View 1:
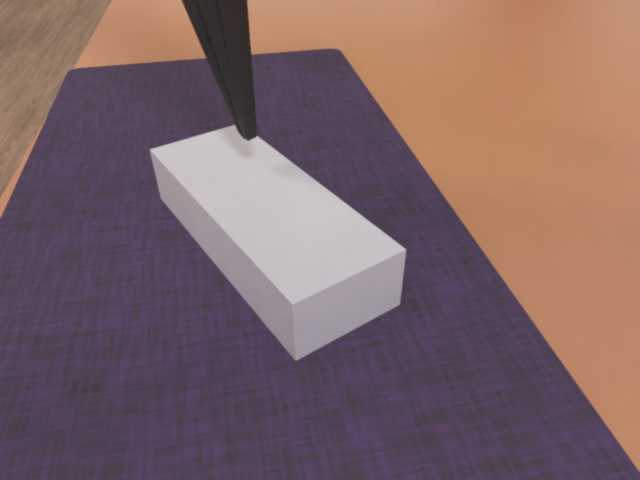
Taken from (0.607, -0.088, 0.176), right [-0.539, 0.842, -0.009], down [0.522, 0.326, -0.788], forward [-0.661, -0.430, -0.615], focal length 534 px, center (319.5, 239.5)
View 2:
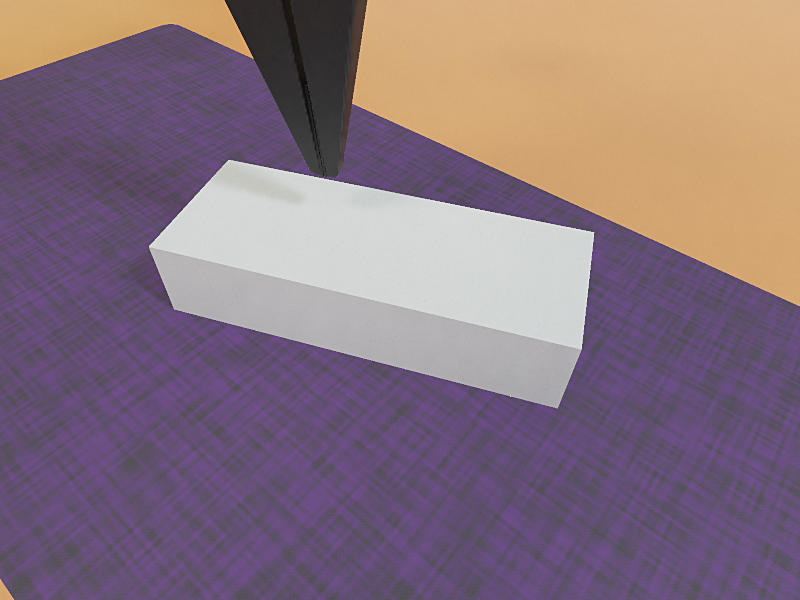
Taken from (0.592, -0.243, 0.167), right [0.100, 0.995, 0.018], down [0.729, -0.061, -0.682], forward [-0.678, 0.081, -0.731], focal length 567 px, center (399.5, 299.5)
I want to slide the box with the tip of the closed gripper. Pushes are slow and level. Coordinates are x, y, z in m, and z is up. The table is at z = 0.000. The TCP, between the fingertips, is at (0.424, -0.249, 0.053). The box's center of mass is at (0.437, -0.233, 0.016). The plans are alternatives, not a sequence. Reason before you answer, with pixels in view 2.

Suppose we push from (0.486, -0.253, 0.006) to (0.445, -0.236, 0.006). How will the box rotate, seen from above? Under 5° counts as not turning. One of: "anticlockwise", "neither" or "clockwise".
Center of mass: (377, 272)
Path: (327, 400) to (371, 305)
The line of the push goes through the center of mass.
That leaves almost no lever to turn it.
Answer: neither

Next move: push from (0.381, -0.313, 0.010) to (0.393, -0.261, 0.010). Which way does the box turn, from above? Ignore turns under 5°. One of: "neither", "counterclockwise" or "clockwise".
Center of mass: (377, 272)
Path: (189, 204) to (305, 216)
Looking along the push, its line passes 0.036 m left of the center of mass.
Pushing on the left turns it clockwise.
Answer: clockwise

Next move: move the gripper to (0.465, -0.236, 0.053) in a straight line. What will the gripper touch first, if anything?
Path of the gripper's tip: (327, 171) to (374, 248)
Height above the table: 0.053 m to 0.053 m
Nothing is in the way.
Answer: Nothing
